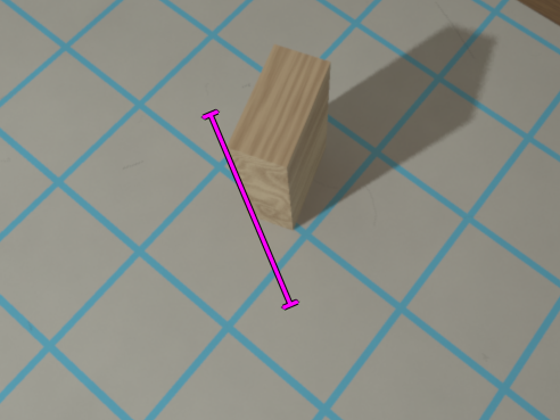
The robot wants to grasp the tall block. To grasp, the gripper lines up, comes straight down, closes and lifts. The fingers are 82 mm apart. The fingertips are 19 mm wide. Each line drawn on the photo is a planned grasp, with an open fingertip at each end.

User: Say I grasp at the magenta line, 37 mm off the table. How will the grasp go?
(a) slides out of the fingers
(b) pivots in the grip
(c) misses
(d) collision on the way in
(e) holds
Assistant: a
